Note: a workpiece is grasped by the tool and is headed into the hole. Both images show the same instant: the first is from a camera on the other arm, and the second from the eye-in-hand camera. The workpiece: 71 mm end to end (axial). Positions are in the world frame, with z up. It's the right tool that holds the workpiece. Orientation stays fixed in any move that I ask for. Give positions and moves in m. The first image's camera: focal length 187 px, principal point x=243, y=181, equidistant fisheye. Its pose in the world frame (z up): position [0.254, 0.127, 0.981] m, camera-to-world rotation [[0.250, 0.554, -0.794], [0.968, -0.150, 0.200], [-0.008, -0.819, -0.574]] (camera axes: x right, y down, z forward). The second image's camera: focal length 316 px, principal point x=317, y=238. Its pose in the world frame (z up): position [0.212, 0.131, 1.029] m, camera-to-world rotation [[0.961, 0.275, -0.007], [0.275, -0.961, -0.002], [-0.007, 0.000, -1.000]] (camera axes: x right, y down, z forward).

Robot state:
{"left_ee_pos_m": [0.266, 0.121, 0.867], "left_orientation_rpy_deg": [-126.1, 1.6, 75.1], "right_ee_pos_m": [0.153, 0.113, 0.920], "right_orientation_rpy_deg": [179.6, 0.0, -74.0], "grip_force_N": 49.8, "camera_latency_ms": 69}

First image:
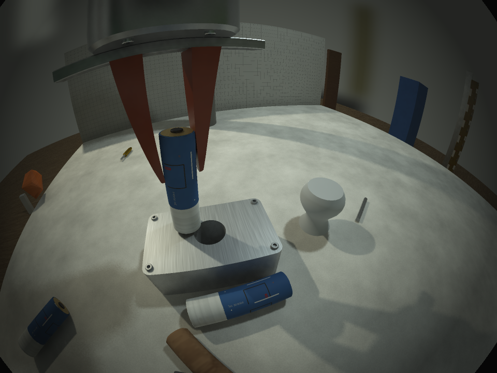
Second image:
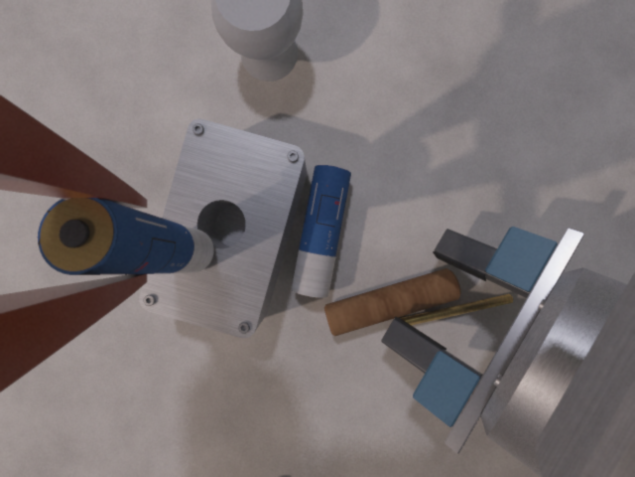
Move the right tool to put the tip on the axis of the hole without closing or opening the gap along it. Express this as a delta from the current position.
[0.009, 0.016, 0.000]
